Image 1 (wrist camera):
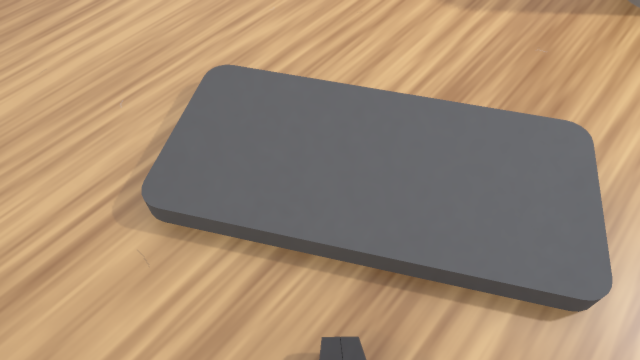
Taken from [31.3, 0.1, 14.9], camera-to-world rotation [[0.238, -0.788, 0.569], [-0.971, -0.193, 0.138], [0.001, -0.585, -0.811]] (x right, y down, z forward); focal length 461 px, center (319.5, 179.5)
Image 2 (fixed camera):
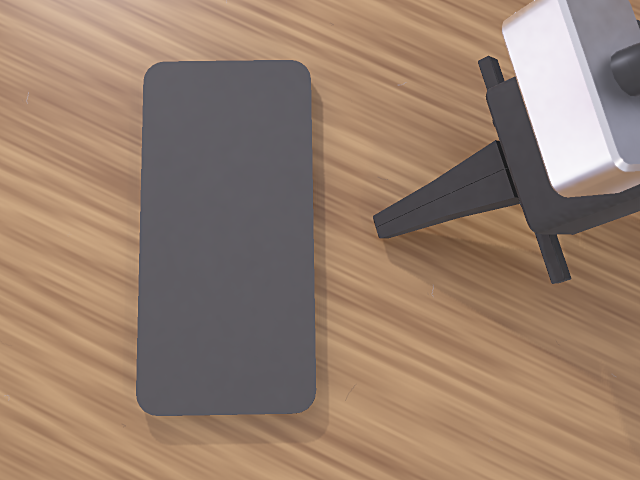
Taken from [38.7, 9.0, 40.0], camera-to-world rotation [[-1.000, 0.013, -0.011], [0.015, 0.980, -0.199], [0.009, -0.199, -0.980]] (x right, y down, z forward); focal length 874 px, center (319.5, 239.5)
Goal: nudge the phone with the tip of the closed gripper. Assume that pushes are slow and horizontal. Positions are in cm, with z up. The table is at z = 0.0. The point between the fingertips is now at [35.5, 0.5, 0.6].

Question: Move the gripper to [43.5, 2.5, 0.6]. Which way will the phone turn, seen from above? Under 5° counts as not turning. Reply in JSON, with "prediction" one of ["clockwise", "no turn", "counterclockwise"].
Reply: {"prediction": "clockwise"}

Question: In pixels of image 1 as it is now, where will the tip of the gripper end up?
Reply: [332, 140]
